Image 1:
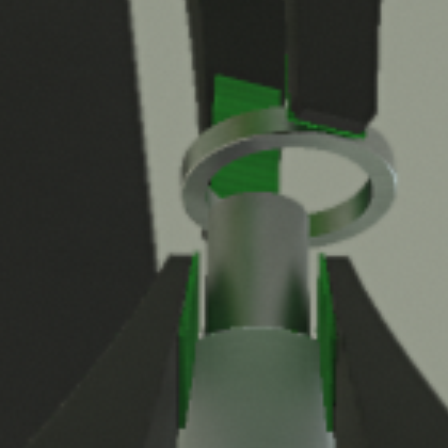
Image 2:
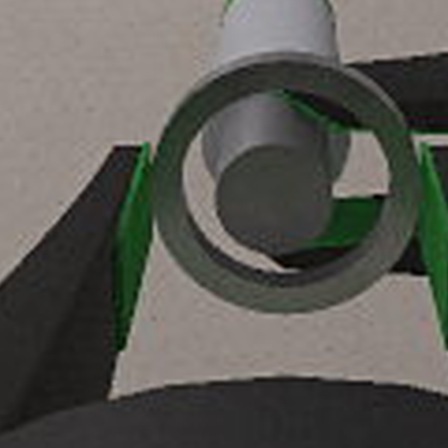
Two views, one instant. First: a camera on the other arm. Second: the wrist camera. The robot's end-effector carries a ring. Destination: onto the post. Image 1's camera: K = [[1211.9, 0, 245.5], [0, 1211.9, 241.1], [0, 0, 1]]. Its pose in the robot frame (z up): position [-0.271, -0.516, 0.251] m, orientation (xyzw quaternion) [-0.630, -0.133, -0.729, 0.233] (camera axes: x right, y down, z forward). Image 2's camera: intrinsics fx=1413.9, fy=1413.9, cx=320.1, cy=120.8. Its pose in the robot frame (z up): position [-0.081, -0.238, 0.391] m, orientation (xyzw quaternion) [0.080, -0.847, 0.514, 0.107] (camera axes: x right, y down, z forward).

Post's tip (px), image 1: [257, 219]
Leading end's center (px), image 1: [288, 196]
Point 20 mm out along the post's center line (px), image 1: [258, 123]
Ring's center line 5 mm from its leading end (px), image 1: [287, 172]
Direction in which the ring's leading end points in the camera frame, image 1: [0.02, 0.86, -0.52]
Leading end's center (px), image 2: [286, 178]
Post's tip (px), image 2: [274, 200]
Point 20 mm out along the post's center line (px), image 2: [272, 254]
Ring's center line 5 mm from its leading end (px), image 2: [285, 191]
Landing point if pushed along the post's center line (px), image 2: [286, 167]
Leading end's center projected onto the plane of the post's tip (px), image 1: [289, 219]
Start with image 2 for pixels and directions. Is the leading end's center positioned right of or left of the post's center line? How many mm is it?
1.7 mm right
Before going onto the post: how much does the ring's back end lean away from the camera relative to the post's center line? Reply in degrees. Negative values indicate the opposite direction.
+1
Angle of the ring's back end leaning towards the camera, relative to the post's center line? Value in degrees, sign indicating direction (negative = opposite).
-1
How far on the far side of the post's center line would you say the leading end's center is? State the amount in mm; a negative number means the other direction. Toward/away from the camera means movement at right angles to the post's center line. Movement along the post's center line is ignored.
-5.1
